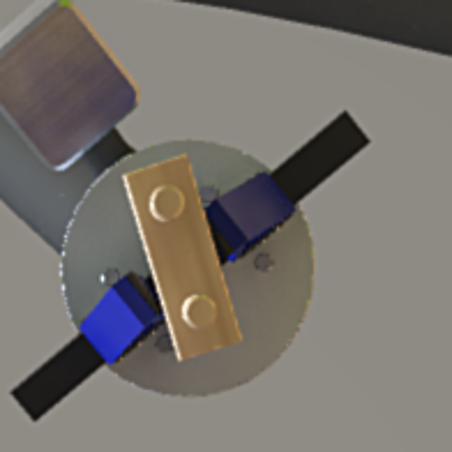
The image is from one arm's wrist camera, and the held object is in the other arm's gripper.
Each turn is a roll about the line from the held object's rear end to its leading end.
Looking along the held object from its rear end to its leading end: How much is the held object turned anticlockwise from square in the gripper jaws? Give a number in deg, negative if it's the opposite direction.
22
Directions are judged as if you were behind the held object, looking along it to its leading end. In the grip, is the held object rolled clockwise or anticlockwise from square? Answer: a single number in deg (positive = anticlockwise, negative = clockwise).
22
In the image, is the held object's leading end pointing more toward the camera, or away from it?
Toward
